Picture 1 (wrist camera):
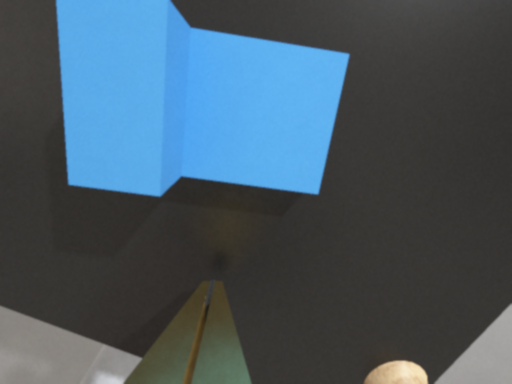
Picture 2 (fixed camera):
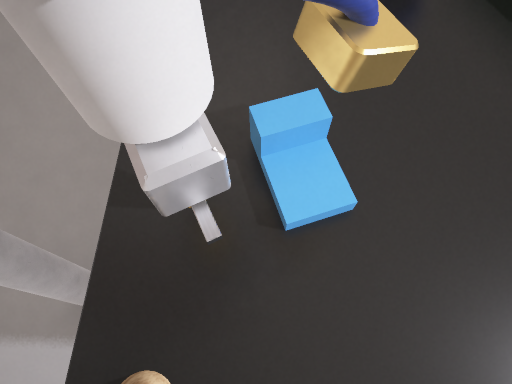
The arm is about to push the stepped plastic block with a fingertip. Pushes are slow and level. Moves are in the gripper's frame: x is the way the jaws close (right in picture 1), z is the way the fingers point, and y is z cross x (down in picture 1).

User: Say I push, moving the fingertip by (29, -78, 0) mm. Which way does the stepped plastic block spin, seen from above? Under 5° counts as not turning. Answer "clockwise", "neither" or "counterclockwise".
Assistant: counterclockwise
